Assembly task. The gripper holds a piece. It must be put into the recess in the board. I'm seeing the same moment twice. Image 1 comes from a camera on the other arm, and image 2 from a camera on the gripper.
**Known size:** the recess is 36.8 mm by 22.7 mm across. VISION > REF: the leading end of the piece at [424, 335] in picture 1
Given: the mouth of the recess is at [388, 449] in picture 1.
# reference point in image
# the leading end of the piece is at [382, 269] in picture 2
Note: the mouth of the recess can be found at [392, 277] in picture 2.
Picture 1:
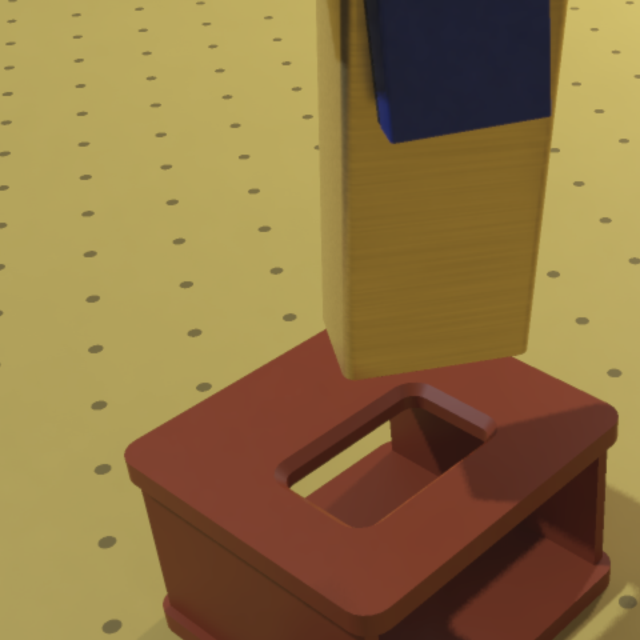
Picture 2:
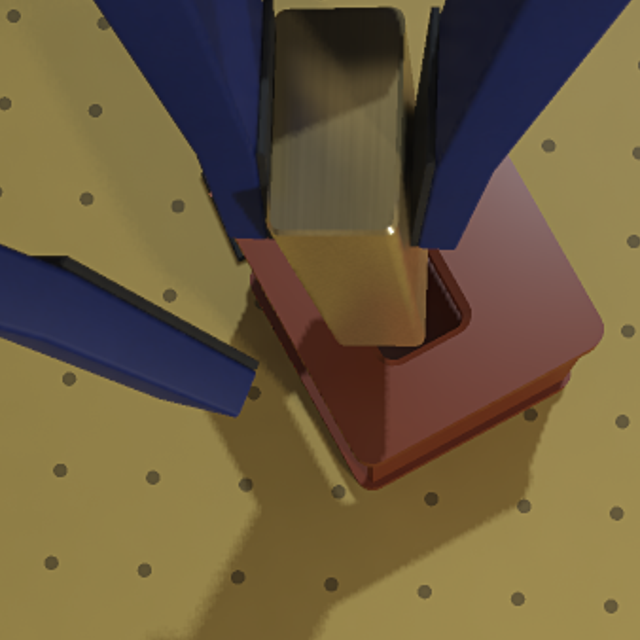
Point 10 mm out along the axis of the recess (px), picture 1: [385, 409]
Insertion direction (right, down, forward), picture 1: [-0.01, 0.80, 0.60]
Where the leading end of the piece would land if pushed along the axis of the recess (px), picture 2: [381, 308]
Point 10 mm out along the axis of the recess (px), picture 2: [393, 262]
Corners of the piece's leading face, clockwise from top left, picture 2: [343, 196], [426, 195], [421, 343], [338, 342]
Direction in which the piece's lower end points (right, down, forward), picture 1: [-0.11, 0.75, 0.65]
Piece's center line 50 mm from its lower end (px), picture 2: [354, 182]
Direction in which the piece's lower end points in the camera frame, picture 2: [0.10, 0.01, 1.00]

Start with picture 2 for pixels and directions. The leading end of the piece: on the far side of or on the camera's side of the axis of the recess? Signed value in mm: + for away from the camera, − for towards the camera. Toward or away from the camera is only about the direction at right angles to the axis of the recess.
-8

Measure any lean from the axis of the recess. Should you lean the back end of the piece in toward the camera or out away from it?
away

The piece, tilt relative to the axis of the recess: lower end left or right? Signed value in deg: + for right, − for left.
5.9

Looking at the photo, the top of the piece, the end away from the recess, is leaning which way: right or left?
left
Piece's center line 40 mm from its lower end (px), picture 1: [433, 142]
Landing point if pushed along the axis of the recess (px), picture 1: [431, 448]

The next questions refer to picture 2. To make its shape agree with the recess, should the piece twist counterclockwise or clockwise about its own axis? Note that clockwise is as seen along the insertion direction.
Counterclockwise

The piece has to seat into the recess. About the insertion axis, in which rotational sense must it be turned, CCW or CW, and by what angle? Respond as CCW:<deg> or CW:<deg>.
CCW:30.8

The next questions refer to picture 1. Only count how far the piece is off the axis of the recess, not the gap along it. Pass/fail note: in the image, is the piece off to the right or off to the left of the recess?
Off to the right

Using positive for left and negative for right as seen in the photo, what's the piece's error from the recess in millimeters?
-8 mm

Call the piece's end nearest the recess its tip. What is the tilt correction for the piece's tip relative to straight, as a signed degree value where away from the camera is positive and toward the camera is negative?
-5.1°
